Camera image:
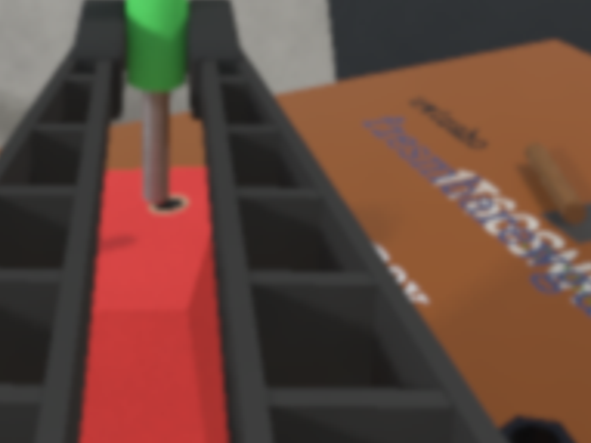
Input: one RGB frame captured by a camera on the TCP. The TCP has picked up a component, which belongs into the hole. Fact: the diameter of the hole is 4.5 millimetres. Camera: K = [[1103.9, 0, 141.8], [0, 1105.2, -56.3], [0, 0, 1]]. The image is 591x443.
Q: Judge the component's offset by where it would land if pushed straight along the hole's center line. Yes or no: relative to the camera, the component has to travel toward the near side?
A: No
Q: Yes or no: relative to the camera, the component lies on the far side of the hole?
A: No
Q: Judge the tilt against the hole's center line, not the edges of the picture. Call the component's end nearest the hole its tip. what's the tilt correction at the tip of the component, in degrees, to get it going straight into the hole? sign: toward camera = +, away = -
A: +4°
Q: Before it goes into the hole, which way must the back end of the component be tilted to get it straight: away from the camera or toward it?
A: The back end must be tilted 4° away from the camera.
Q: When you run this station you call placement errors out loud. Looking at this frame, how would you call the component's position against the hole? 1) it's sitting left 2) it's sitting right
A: 1
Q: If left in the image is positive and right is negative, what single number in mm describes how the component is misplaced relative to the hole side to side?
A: +2 mm
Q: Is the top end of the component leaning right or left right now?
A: Right
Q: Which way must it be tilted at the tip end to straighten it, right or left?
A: right
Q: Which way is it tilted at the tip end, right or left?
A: left
